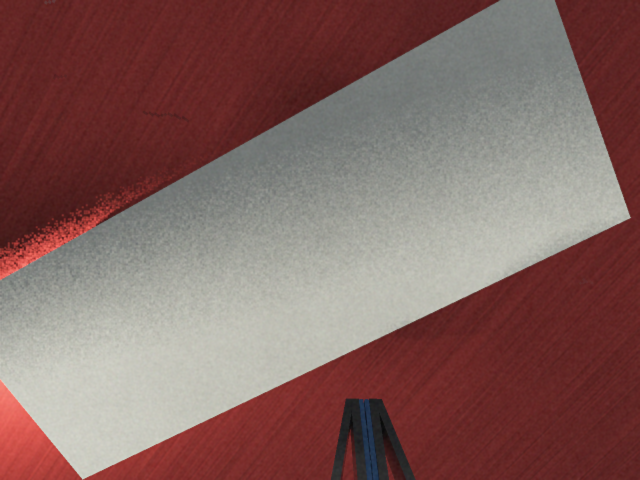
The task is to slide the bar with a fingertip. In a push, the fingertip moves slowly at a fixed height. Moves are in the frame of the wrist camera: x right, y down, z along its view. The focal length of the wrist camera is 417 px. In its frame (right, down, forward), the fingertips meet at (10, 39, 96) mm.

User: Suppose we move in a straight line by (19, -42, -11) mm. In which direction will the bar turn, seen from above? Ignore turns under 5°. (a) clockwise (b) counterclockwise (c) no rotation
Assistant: b
